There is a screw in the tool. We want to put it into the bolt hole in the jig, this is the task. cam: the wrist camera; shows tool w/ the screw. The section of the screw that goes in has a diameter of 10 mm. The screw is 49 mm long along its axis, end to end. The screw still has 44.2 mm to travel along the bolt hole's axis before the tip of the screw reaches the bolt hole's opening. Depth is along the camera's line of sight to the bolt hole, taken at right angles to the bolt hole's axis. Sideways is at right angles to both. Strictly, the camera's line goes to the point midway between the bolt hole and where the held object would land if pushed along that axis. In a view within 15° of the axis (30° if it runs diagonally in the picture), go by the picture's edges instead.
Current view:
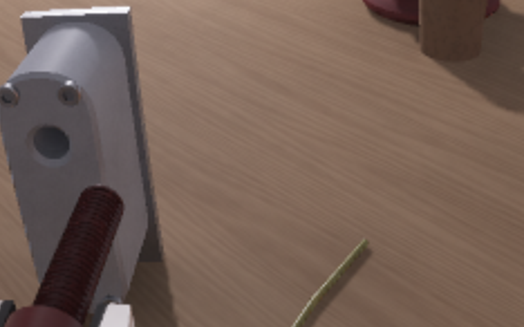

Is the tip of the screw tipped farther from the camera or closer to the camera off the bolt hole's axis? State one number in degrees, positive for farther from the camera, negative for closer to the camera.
0
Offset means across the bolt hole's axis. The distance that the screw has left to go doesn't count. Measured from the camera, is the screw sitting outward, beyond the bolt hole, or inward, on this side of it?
Inward
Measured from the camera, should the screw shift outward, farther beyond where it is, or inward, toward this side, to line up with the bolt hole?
Outward
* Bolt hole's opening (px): (49, 145)
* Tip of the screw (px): (101, 204)
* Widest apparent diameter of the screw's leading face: 46 px
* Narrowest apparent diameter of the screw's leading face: 37 px
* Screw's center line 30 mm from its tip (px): (63, 299)
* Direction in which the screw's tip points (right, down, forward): [-0.01, -0.55, 0.84]
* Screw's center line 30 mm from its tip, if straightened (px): (63, 299)
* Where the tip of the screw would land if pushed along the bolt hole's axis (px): (144, 104)
